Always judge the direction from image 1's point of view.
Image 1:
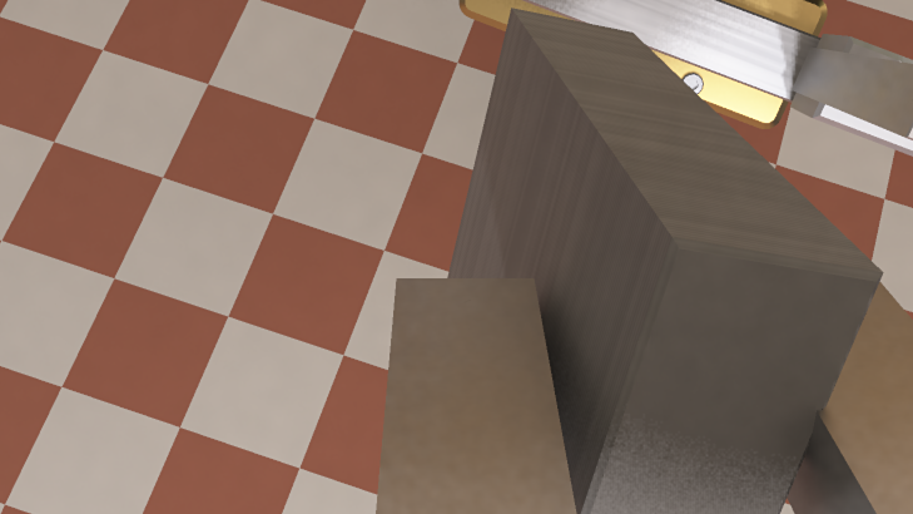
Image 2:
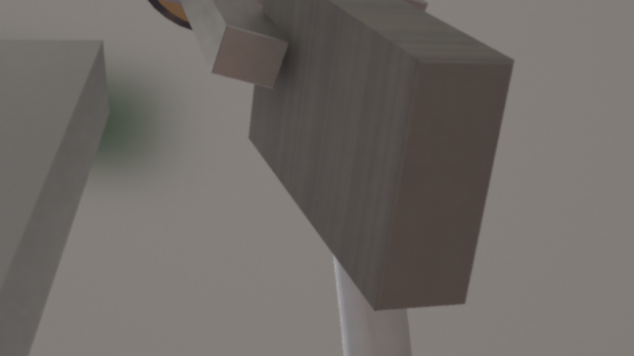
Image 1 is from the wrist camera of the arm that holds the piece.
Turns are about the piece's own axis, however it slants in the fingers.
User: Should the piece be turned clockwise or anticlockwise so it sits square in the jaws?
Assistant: Anticlockwise
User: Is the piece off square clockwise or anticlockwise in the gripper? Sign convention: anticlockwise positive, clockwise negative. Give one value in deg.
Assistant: -12
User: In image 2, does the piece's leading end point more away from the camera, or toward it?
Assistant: Toward
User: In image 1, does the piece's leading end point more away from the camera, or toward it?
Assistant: Away
